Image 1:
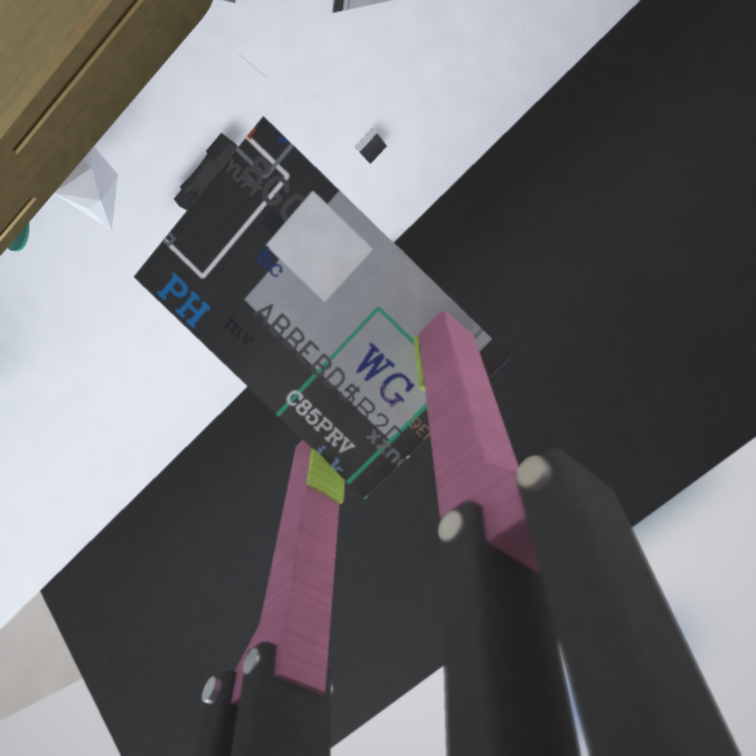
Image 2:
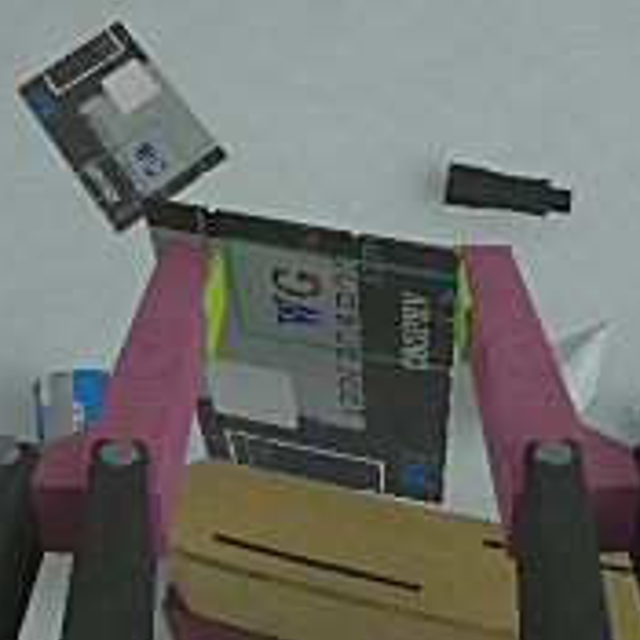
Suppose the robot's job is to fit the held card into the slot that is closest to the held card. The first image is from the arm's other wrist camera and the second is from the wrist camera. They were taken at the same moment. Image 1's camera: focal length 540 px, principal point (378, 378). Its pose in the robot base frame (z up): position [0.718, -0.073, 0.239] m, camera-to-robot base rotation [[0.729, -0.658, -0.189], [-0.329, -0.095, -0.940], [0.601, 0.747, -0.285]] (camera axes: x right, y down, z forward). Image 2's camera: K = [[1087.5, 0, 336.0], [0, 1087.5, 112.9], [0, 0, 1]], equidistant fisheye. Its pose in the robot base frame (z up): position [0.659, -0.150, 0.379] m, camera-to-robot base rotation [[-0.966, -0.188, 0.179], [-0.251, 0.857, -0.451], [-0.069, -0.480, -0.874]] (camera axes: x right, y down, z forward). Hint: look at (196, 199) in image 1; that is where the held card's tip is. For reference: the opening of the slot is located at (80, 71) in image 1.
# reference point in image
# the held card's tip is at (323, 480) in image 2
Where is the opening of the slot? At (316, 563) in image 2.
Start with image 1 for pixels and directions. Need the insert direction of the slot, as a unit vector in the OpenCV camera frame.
[-0.67, -0.74, -0.03]

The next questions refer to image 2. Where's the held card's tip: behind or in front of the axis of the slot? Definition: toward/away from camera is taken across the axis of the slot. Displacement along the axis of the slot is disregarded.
behind

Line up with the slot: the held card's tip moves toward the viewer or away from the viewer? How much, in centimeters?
toward, 0.27 cm

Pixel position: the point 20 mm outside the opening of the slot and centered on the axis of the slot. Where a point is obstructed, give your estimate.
(316, 530)

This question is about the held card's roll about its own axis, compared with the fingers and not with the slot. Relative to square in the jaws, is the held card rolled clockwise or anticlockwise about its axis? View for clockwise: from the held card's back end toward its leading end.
clockwise

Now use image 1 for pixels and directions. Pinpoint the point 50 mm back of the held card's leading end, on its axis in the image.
(335, 334)

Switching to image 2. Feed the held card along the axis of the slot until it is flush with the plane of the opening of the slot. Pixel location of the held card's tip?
(322, 553)

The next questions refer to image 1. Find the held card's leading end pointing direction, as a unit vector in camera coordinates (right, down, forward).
[-0.72, -0.70, -0.02]

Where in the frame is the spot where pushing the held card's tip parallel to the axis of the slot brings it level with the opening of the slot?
(85, 78)

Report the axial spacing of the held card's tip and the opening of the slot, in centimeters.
4.10 cm

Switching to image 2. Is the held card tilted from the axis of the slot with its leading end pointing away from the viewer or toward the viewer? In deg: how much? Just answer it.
toward, 1 deg

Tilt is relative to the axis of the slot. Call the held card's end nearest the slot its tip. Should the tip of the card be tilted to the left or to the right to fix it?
The tip should be tilted to the left.

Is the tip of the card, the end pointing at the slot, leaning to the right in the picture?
Yes
